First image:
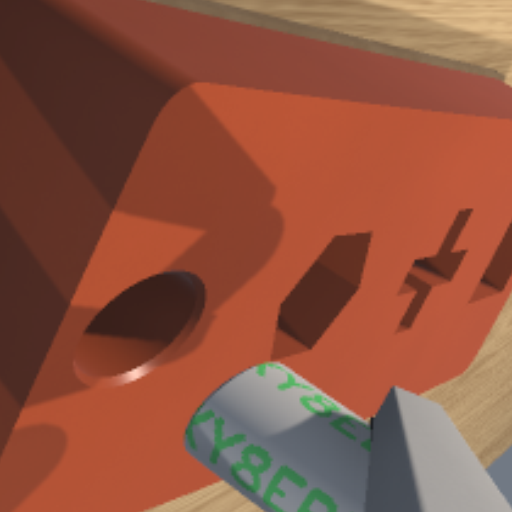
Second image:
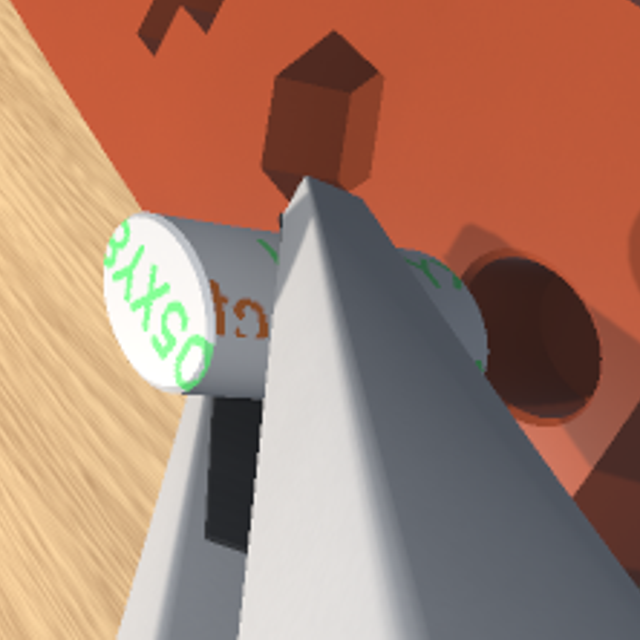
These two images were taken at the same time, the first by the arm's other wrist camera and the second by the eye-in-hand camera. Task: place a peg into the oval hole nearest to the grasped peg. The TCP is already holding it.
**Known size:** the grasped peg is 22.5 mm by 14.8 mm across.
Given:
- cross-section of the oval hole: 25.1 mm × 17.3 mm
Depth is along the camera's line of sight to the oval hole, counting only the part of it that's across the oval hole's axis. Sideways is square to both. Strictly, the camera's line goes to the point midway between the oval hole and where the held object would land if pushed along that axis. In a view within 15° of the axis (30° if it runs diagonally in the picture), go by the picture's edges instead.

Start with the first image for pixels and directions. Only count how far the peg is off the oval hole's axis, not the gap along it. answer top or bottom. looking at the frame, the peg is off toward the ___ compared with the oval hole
bottom
